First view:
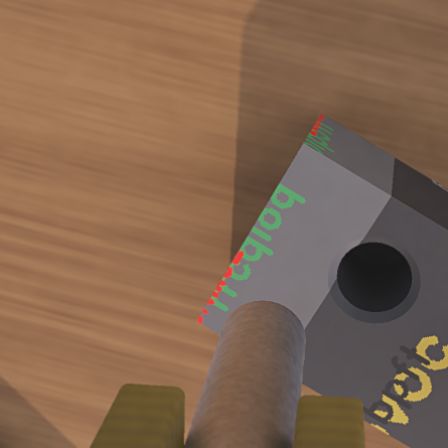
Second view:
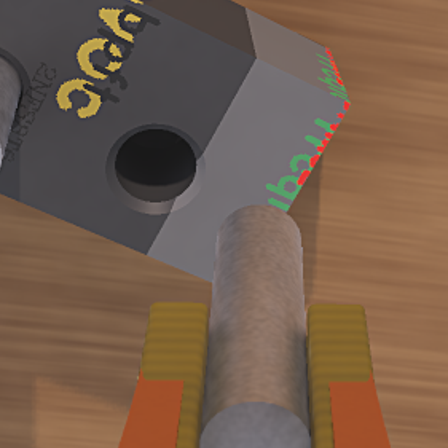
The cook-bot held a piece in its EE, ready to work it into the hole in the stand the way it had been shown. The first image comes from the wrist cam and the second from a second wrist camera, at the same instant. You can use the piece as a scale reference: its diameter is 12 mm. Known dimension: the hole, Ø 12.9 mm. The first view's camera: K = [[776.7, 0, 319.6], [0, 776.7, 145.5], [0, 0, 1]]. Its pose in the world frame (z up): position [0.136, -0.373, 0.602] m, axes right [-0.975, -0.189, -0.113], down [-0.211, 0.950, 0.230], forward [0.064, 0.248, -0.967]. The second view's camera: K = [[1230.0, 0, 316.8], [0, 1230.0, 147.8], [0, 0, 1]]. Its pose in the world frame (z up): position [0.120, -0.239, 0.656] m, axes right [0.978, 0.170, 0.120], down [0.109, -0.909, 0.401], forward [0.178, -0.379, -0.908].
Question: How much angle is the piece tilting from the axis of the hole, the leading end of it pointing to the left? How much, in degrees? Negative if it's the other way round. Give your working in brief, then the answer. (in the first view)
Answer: Leading end at [263, 339]
20 mm back along its center line: [246, 421]
If it were straight, that would be at [231, 421]
The difference has a component of 14.3 px to the right
At about 8.62 px/mm, that's 14.3 / 8.62 = 1.7 mm
Its back end leans asin(1.7 / 20) = 5° that way, so its leading end points to the left
Final answer: 5
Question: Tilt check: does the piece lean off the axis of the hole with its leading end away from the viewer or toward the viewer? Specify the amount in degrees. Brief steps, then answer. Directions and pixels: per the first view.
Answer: Leading end at [263, 339]
20 mm back along its center line: [246, 421]
If it were straight, that would be at [231, 421]
The difference has a component of 2.9 px toward the viewer
At about 7.56 px/mm, that's 2.9 / 7.56 = 0.4 mm
Its back end leans asin(0.4 / 20) = 1° that way, so its leading end points away from the viewer
Final answer: 1° away
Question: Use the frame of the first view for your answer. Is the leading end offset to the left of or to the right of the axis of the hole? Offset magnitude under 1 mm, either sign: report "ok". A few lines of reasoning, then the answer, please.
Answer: Leading end at [263, 339], hole at [373, 280]
Gap along the axis ≈ 24.8 mm
Pushed straight in, it lands at [290, 271]
Its miss has a component of 83.5 px to the left
Scale that way ≈ 5.87 px/mm
Offset = 83.5 / 5.87 = 14.2 mm
Final answer: Left
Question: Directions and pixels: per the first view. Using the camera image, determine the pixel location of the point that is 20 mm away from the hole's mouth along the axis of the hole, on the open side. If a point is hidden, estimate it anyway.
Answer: [367, 335]
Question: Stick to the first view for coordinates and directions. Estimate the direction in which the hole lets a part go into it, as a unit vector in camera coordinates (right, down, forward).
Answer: [0.11, -0.23, 0.97]
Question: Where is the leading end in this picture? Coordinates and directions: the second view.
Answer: [259, 242]
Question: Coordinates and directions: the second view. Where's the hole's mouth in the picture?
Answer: [155, 169]
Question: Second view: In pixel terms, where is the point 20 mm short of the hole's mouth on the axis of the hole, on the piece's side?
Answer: [156, 228]
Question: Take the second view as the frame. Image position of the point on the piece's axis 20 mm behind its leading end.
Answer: [257, 317]
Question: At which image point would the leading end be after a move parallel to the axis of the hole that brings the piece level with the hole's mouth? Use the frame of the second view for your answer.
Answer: [247, 169]
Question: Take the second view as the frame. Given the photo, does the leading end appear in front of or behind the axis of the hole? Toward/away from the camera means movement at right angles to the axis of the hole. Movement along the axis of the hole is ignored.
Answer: Behind
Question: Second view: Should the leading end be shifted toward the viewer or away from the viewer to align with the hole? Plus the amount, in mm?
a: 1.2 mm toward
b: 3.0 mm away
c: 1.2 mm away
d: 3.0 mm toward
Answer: a
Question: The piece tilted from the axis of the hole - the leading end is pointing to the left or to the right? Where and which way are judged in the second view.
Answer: Right
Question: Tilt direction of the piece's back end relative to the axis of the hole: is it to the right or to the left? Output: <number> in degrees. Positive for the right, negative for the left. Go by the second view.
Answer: -5
